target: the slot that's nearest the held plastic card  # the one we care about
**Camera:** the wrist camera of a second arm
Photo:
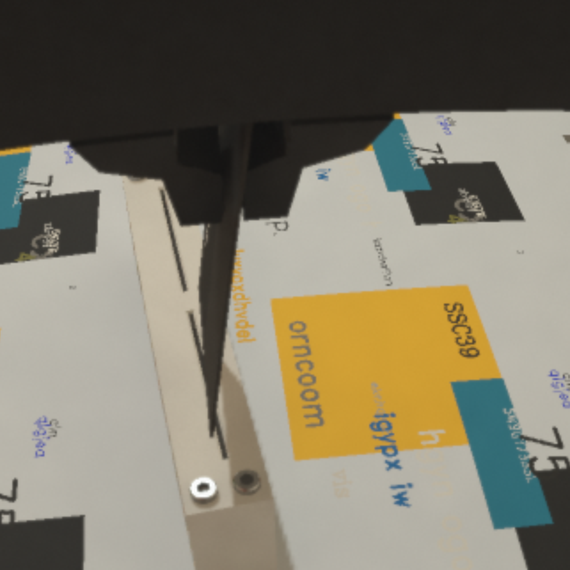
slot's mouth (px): (206, 379)
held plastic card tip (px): (205, 356)
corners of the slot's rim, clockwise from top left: (188, 314), (193, 313), (227, 453), (222, 454)
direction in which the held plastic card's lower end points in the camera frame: [-0.13, 0.63, 0.77]
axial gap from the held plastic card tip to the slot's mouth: 14.7 mm
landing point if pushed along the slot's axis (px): (209, 398)
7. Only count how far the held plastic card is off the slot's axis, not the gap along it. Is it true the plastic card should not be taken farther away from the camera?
No
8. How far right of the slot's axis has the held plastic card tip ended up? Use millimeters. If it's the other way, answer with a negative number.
+0.3
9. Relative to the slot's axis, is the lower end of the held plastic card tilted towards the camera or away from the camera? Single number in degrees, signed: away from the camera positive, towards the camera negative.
-1
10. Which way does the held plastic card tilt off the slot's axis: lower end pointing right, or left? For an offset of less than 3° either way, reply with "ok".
left
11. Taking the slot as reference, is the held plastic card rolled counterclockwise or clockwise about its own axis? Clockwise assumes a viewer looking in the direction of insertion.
clockwise
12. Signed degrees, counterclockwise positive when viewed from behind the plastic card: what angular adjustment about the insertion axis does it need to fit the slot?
+6
